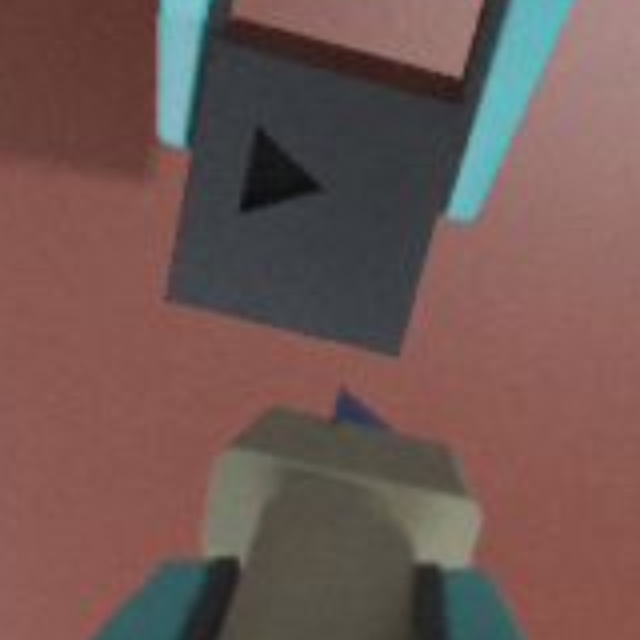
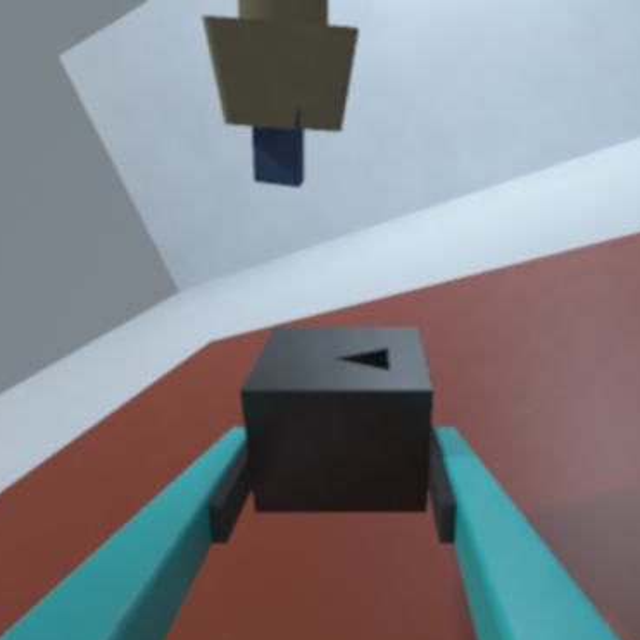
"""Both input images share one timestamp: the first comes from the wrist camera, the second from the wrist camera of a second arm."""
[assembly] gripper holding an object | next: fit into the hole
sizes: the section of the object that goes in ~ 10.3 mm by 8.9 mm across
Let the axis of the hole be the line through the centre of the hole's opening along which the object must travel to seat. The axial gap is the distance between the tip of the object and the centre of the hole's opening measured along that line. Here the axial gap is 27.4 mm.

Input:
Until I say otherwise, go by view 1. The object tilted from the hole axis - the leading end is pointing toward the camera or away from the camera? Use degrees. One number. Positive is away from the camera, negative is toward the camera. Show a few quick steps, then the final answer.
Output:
Leading end at (358, 432)
30 mm back along its center line: (333, 560)
If it were straight, that would be at (351, 570)
The difference has a component of 6.4 px toward the camera
At about 10.09 px/mm, that's 6.4 / 10.09 = 0.6 mm
Its rear end leans asin(0.6 / 30) = 1° that way, so its leading end points away from the camera
=> 1
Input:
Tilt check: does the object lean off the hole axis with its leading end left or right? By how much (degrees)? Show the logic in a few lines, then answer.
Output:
Leading end at (358, 432)
30 mm back along its center line: (333, 560)
If it were straight, that would be at (351, 570)
The difference has a component of 19.8 px left
At about 11.54 px/mm, that's 19.8 / 11.54 = 1.7 mm
Its rear end leans asin(1.7 / 30) = 3° that way, so its leading end points right
=> Right, 3°
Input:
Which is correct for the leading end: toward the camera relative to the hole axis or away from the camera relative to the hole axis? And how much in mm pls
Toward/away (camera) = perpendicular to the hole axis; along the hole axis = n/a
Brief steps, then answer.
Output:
View 1: leading end at (358, 432), hole at (272, 176)
View 2: leading end at (286, 184), hole at (370, 358)
Let g be the gap along the axis, d the offset away from view 1's camera, and s the offset to the right in view 1
s ≈ 14.5 mm
In view 1 it looks 21.4 mm out along the axis: 0.23 g + 0.95 d - 0.2 s = 21.4
In view 2 it looks 32.2 mm out along the axis: 0.93 g + 0.36 d - 0.02 s = 32.2
Solving: g = 27.6 mm, d = 18.9 mm
=> Away, 18.9 mm
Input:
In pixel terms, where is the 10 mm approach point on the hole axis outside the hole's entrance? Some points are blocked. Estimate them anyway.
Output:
(265, 195)
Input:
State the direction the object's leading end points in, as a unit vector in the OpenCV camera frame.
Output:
[0.04, -0.43, 0.90]
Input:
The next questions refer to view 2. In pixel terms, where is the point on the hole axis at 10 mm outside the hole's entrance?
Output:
(370, 303)
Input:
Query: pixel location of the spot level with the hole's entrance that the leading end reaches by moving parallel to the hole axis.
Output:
(295, 326)
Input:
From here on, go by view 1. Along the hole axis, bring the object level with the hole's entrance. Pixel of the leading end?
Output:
(363, 346)
